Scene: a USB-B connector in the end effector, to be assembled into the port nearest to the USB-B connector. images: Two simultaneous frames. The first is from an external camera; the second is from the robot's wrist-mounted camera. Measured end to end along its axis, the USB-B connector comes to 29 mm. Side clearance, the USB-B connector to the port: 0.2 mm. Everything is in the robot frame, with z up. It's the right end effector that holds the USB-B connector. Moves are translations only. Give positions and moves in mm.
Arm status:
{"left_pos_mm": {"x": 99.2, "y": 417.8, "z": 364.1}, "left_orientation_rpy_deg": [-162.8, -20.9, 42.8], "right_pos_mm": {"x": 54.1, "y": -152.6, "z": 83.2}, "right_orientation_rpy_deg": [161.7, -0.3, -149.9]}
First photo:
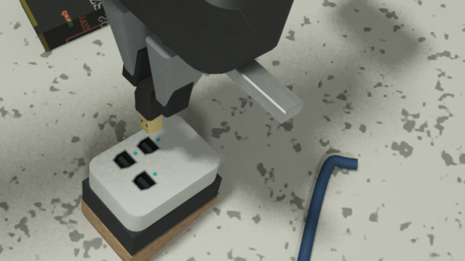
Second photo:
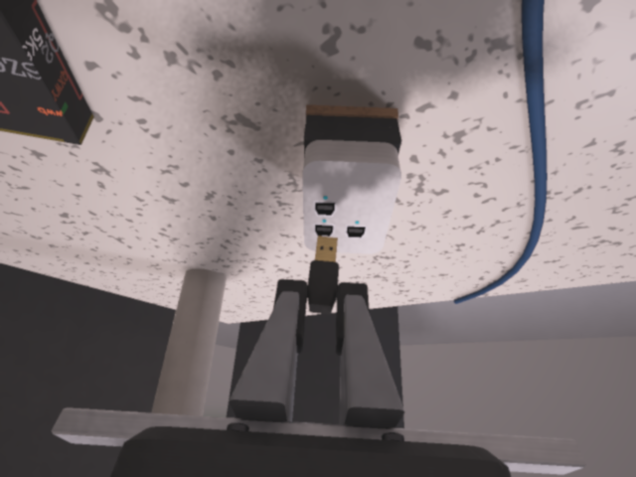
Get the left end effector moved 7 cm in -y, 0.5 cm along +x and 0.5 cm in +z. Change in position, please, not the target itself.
{"x": 5.0, "y": -70.0, "z": 5.0}
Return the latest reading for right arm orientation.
[161.7, -0.3, -149.9]
